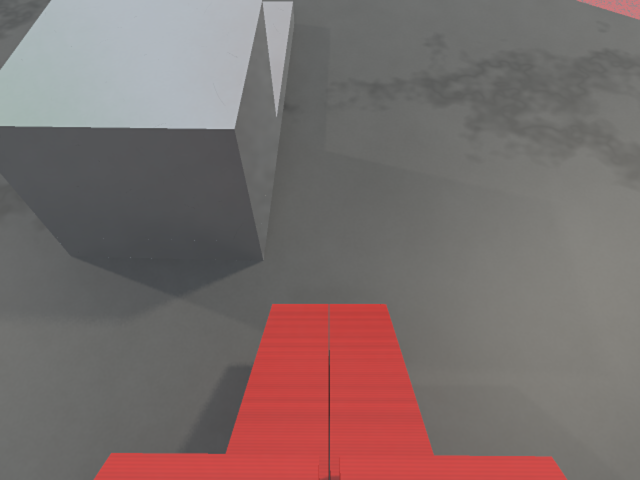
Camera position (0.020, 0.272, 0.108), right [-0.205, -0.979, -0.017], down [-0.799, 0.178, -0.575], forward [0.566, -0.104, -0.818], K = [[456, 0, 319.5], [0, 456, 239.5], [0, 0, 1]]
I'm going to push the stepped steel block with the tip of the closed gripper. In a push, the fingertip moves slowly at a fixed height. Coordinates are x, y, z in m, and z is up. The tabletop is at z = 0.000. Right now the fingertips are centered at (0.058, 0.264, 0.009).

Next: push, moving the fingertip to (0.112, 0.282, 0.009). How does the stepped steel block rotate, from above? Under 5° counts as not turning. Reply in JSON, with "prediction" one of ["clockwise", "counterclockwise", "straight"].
{"prediction": "straight"}
